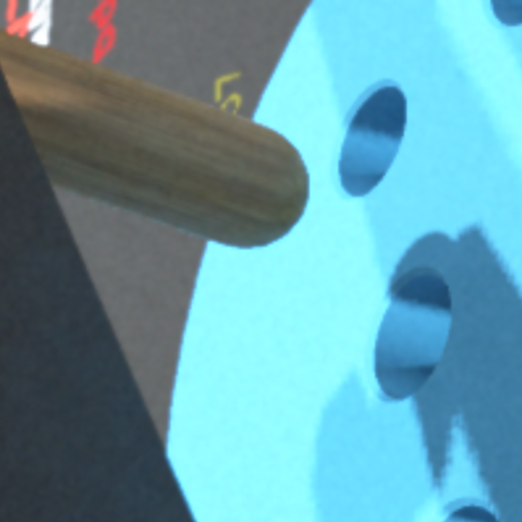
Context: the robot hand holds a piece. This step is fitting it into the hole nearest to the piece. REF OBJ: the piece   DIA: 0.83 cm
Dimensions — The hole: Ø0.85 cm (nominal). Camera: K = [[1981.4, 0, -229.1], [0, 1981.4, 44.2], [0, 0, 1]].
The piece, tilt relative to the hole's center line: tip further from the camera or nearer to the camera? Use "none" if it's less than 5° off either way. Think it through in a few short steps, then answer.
If it were straight, the piece would be seen about 63° from end-on
It's seen about 62° from end-on
Its tail end leans 63 - 62 = 1° nearer to the camera, so its tip points further from the camera
So: none

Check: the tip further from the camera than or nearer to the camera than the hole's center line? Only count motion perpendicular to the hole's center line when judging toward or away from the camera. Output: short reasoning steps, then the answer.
Tip at (298, 204), hole at (406, 334)
Gap along the axis ≈ 9.6 mm
Pushed straight in, it lands at (424, 251)
Its miss has a component of 12.0 px further from the camera
Scale that way ≈ 8.17 px/mm
Offset = 12.0 / 8.17 = 1.5 mm
So: further

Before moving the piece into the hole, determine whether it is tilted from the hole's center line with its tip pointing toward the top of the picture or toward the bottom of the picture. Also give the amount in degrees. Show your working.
Tip at (298, 204)
10 mm back along its center line: (164, 156)
If it were straight, that would be at (163, 154)
The difference has a component of 2.6 px toward the bottom of the picture
At about 15.54 px/mm, that's 2.6 / 15.54 = 0.2 mm
Its tail end leans asin(0.2 / 10) = 1° that way, so its tip points toward the top of the picture
So: up, 1°
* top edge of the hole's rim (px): (429, 273)
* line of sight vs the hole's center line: 59°
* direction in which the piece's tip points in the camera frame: [0.92, 0.32, 0.22]
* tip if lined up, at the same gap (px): (278, 287)
